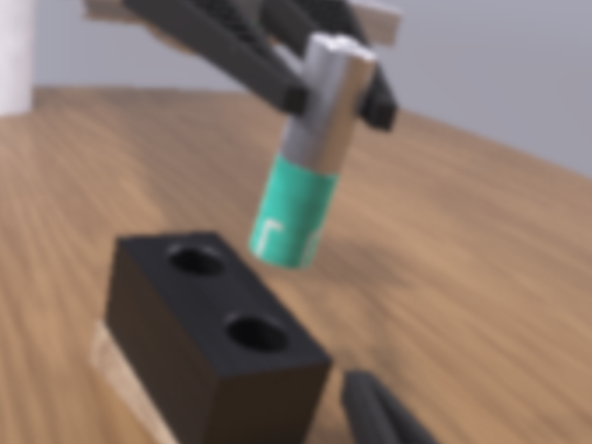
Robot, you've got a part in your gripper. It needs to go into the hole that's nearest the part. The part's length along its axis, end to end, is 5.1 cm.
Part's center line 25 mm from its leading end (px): (311, 154)
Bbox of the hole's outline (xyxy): [226, 314, 289, 351]
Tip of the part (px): (279, 255)
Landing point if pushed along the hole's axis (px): (258, 332)
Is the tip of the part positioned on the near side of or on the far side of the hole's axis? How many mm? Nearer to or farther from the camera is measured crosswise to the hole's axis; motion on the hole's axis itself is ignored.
0 mm
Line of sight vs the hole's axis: 58°
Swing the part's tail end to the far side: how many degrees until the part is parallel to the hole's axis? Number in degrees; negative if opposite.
-5
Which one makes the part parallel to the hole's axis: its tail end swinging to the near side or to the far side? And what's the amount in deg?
5° to the near side
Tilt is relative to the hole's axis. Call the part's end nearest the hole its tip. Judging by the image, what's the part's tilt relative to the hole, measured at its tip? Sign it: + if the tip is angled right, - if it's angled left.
-3°
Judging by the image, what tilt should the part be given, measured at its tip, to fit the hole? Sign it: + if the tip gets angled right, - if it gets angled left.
3°
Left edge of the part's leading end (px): (249, 245)
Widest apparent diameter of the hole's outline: 65 px
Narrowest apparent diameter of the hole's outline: 35 px
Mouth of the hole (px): (258, 332)
